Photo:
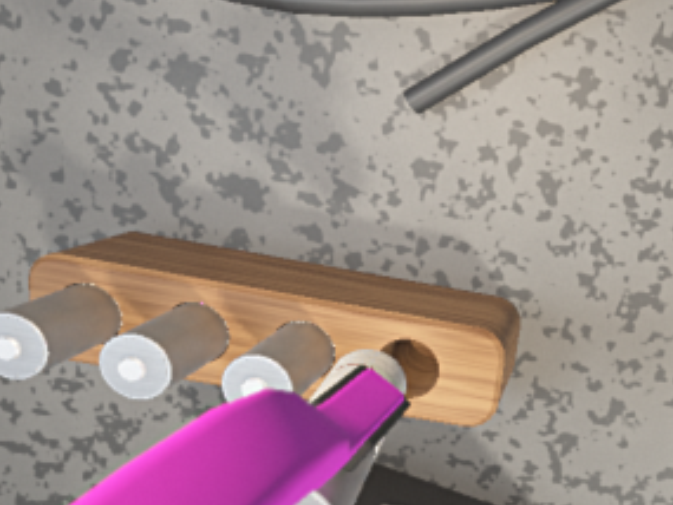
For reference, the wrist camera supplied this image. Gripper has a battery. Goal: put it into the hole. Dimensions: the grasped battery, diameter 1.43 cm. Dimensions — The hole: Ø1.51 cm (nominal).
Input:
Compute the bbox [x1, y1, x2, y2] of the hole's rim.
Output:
[375, 338, 439, 398]
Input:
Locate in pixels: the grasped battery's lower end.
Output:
[369, 382]
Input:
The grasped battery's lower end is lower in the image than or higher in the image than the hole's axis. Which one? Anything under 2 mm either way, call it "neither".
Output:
Higher
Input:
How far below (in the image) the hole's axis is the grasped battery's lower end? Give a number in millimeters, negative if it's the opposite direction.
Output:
-7.7
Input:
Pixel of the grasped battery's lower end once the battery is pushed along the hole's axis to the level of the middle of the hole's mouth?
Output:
[408, 338]
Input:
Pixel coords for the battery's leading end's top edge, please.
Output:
[365, 348]
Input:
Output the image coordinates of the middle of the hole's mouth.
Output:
[407, 368]
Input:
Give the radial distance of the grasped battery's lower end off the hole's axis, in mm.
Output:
7.7
